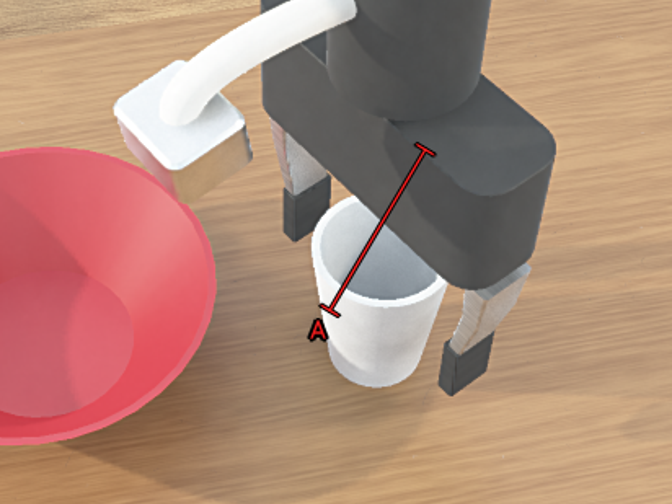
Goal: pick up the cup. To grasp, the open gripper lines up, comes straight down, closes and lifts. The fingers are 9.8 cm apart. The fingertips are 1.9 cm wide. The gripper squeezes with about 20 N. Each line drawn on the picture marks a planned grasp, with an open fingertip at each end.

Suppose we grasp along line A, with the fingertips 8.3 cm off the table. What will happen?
The fingers miss it, and close on air.
